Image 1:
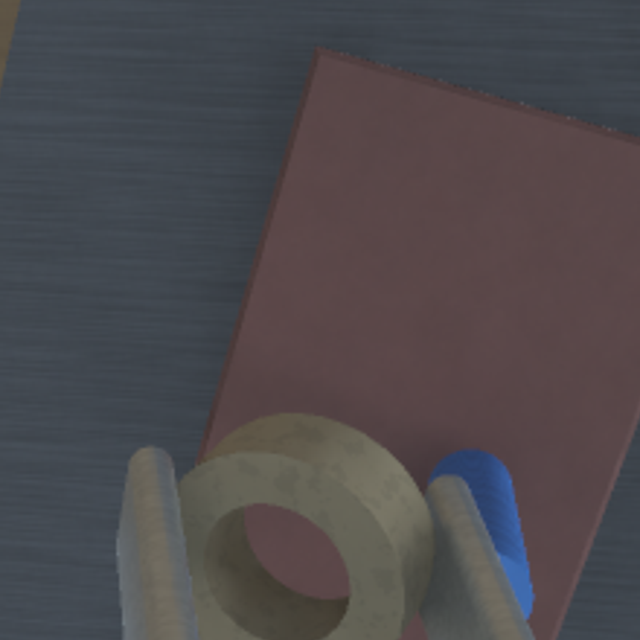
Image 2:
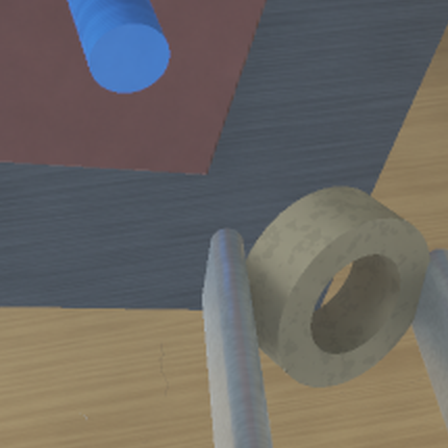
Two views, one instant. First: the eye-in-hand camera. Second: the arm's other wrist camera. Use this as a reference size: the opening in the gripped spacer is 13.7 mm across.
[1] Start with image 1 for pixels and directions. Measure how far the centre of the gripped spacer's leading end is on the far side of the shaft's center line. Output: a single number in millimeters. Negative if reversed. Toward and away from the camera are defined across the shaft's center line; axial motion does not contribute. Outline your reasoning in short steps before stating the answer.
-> Image 1: leading end at [313, 531], shaft at [482, 597]
Image 2: leading end at [311, 269], shaft at [129, 59]
Let g be the gap along the axis, d the offset away from image 1's camera, and s the offset to the right in image 1
s ≈ -16.3 mm
In image 1 it looks -7.4 mm out along the axis: 0.37 g + 0.92 d + 0.11 s = -7.4
In image 2 it looks 31.9 mm out along the axis: 0.59 g - 0.79 d - 0.18 s = 31.9
Solving: g = 26.6 mm, d = -16.8 mm
Final answer: -16.8
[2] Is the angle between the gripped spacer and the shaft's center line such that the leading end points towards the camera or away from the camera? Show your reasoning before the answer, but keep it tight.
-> Leading end at [313, 531]
10 mm back along its center line: [270, 581]
If it were straight, that would be at [307, 570]
The difference has a component of 14.6 px away from the camera
At about 11.02 px/mm, that's 14.6 / 11.02 = 1.3 mm
Its rear end leans asin(1.3 / 10) = 7° that way, so its leading end points towards the camera
Final answer: towards
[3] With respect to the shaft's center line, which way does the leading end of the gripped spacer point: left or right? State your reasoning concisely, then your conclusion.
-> Leading end at [313, 531]
10 mm back along its center line: [270, 581]
If it were straight, that would be at [307, 570]
The difference has a component of 38.5 px left
At about 11.77 px/mm, that's 38.5 / 11.77 = 3.3 mm
Its rear end leans asin(3.3 / 10) = 19° that way, so its leading end points right
Final answer: right
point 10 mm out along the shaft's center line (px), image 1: [487, 634]
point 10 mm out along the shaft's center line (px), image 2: [146, 104]
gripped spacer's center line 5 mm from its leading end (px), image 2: [336, 289]
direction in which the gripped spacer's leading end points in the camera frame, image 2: [-0.56, -0.46, 0.69]
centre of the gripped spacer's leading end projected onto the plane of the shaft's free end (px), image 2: [252, 139]
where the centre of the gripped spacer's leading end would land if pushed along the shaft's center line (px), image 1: [326, 446]
